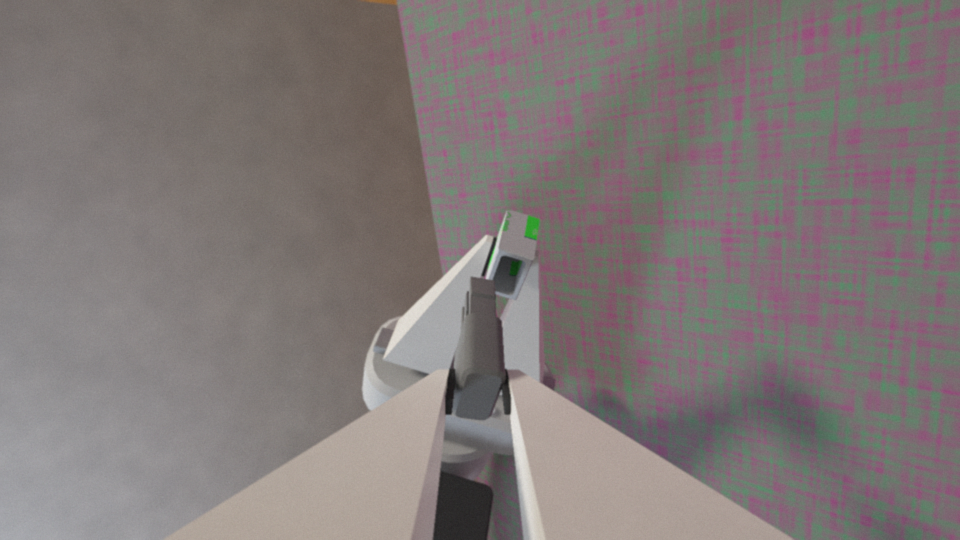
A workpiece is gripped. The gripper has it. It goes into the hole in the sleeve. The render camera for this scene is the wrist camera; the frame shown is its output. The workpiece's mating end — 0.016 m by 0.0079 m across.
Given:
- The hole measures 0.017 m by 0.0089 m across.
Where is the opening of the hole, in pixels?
(507, 276)

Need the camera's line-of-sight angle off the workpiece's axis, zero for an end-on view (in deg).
39.8

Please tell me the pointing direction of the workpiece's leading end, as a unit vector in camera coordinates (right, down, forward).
[0.00, -0.60, 0.80]

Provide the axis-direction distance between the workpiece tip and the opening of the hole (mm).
13.1

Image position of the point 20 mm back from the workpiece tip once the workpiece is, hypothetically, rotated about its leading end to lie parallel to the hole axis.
(465, 342)

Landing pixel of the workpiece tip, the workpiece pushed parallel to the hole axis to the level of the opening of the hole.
(484, 269)

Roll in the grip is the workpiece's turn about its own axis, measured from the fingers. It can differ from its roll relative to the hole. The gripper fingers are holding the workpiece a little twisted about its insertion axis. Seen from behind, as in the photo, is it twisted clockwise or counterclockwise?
Clockwise

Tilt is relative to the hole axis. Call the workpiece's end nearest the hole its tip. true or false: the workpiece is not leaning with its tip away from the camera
false

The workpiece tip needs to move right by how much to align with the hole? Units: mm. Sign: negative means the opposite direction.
8.1

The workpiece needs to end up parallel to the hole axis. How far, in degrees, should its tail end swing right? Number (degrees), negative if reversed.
-9.4
